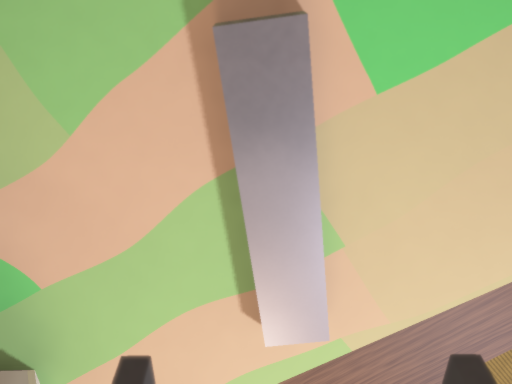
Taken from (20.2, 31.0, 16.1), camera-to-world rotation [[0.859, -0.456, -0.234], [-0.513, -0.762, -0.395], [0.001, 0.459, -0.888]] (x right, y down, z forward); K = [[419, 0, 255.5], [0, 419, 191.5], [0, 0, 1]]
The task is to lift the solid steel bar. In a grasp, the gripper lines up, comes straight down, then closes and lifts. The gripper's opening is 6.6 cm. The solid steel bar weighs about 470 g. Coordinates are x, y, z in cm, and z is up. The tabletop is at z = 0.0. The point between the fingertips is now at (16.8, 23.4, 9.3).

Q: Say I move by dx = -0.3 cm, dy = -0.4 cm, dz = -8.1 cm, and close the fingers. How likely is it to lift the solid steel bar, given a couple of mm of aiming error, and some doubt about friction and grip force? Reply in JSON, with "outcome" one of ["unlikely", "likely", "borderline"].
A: {"outcome": "borderline"}
